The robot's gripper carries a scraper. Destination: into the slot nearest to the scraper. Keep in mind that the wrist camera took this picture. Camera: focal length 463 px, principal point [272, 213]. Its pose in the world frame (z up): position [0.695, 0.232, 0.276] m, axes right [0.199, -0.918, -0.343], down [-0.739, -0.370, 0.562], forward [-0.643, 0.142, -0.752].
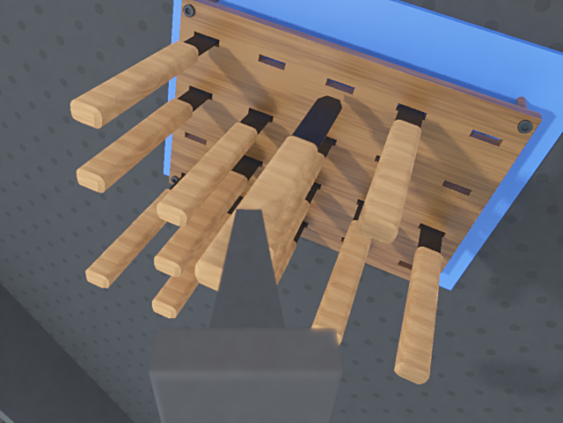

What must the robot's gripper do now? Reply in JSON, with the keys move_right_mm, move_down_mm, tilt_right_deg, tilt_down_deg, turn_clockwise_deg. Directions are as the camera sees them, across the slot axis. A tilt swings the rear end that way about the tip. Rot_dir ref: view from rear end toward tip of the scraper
{"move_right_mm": -0.5, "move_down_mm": -0.1, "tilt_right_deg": 0, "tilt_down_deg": 0, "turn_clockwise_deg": 0}
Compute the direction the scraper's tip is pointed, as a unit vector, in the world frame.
[0.00, 0.00, -1.00]
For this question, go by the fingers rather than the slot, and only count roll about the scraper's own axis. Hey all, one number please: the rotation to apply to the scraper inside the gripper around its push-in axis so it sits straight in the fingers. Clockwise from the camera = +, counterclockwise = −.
-8°
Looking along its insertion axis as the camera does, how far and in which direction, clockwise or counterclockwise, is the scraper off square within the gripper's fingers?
It's 8° clockwise off square in the fingers.
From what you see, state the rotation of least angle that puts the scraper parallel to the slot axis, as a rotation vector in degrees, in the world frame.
[0, 0, 0]
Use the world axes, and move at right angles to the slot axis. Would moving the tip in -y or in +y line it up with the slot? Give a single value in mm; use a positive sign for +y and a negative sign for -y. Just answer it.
+0.5
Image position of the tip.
[333, 98]
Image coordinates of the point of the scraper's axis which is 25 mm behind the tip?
[320, 118]
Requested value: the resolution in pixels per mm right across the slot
1.8
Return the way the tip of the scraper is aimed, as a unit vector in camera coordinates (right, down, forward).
[0.34, -0.56, 0.75]
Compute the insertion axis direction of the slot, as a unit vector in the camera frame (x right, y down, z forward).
[0.34, -0.56, 0.75]
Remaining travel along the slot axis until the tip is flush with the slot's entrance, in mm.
16.2 mm
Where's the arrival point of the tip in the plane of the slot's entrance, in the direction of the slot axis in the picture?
[340, 86]
